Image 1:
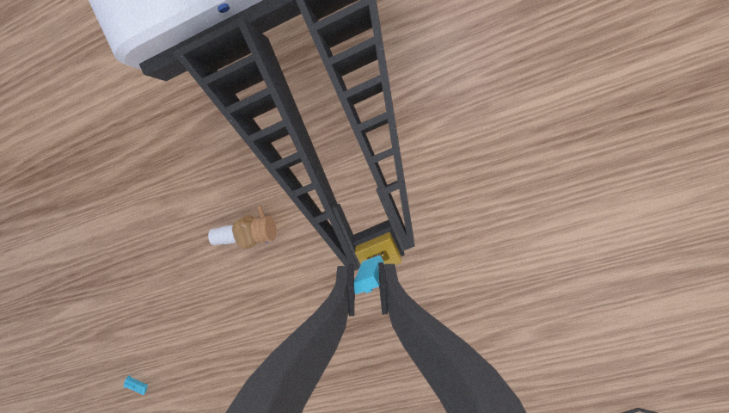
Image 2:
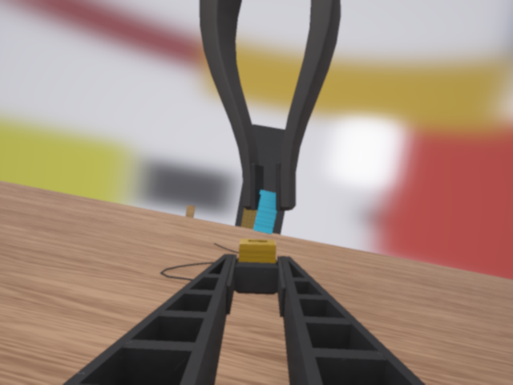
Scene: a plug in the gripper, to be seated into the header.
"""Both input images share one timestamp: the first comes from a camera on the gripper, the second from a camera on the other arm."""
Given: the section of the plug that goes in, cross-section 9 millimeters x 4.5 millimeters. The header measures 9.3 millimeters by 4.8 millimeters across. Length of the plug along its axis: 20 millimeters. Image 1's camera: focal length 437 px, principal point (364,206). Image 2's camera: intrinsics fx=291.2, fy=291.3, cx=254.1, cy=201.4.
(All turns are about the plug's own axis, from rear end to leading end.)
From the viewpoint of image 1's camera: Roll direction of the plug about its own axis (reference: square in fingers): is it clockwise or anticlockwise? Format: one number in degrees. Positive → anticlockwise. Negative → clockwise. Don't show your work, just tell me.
24
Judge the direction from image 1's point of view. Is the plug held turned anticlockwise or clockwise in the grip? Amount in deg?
anticlockwise, 24°
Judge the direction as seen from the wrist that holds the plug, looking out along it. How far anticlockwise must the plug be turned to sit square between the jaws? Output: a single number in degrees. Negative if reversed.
-24
